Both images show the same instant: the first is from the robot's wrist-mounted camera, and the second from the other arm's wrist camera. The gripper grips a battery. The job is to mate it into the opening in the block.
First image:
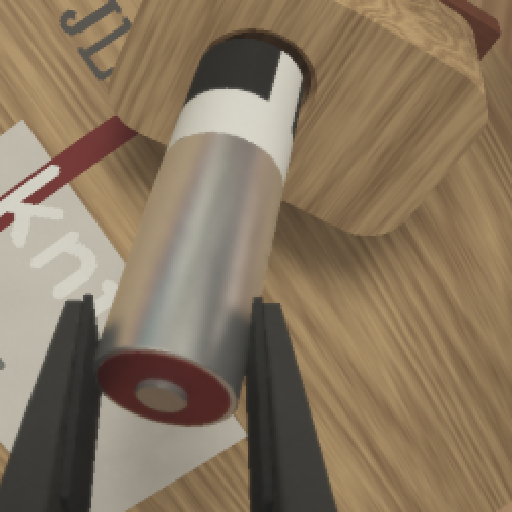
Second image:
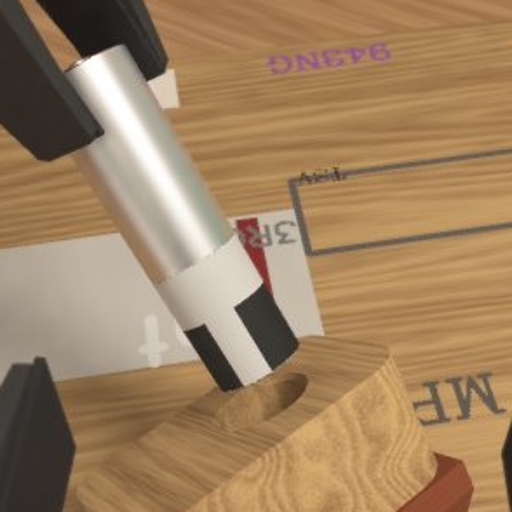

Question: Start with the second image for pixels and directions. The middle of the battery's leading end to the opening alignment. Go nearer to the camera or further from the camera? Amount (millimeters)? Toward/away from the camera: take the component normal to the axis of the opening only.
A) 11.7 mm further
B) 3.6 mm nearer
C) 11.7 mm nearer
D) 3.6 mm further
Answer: D

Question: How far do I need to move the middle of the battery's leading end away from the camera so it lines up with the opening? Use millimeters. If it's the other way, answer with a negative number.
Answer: 3.6

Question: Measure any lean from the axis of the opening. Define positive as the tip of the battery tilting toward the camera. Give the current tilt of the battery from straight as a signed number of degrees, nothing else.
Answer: 5

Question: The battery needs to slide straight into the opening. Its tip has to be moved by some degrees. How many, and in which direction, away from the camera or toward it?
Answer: 5 degrees, away from the camera.

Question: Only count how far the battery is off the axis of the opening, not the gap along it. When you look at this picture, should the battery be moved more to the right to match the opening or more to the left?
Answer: left

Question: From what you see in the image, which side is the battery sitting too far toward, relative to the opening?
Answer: The right

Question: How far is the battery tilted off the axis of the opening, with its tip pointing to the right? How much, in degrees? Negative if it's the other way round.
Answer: 4

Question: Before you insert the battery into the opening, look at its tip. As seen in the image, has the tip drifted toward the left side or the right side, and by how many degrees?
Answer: The right side, 4 degrees
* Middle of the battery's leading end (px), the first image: (249,81)
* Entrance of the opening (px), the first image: (256,82)
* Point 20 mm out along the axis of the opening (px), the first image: (240,134)
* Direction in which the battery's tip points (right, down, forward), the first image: [0.20, -0.85, 0.49]
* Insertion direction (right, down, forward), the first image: [0.20, -0.79, 0.58]
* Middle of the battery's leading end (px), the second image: (260,366)
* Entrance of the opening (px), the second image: (259,401)
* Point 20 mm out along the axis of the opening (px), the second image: (221,327)
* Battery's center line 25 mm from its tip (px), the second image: (201,270)
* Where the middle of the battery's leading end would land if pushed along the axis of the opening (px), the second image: (276,398)
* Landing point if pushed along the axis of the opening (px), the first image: (256,60)
